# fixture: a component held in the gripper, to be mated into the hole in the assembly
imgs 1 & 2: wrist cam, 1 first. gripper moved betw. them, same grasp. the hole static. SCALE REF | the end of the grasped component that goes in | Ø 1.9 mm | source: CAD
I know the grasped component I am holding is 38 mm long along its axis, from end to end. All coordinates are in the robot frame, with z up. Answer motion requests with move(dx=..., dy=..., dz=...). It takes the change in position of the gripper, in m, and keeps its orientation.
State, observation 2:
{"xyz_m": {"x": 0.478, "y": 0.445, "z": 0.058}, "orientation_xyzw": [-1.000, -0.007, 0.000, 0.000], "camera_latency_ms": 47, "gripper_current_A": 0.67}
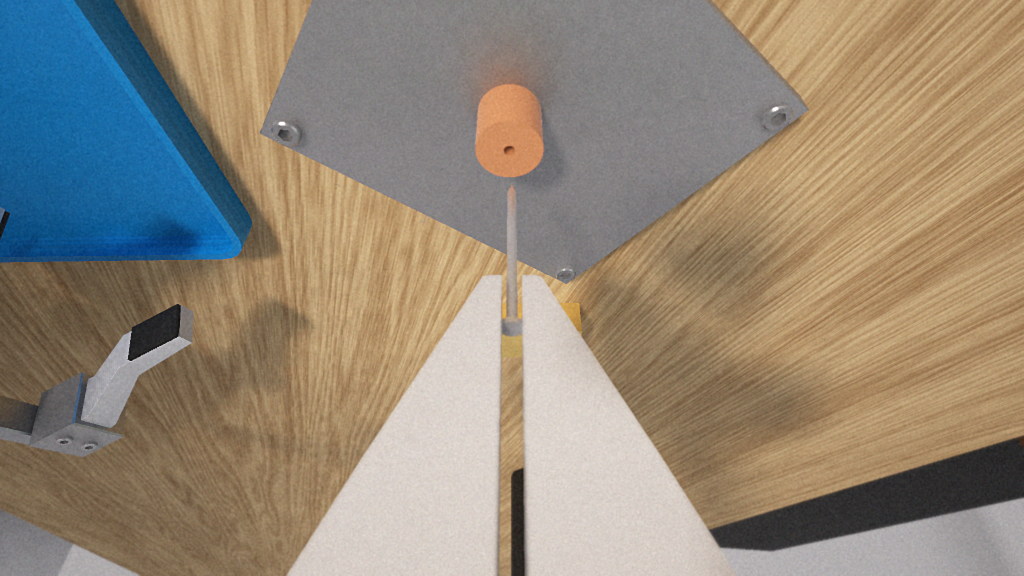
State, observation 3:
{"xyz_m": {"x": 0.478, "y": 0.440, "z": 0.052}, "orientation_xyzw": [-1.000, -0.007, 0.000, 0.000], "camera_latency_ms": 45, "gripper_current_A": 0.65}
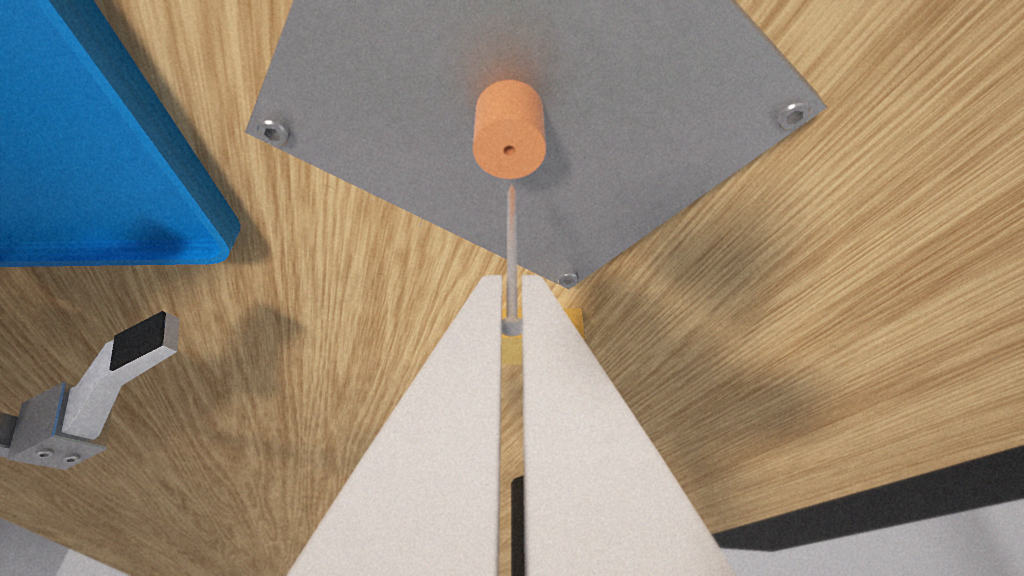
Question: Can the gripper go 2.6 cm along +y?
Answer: move(dx=0.000, dy=0.026, dz=0.000)
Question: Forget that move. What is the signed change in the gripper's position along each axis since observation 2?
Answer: {"x": 0.000, "y": -0.005, "z": -0.006}
